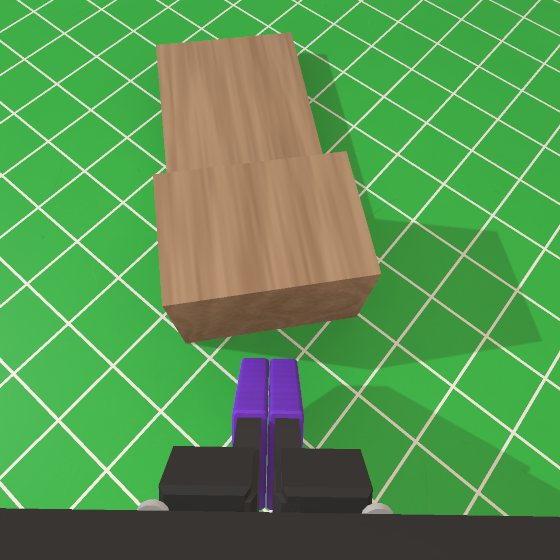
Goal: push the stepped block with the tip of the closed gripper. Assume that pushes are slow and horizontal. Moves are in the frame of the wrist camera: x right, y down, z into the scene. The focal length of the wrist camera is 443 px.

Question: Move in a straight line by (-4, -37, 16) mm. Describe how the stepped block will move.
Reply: It slides along with almost no turn.

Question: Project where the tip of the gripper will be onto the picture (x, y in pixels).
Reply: (258, 270)

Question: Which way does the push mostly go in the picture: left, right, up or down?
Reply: up

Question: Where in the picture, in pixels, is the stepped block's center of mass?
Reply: (252, 198)
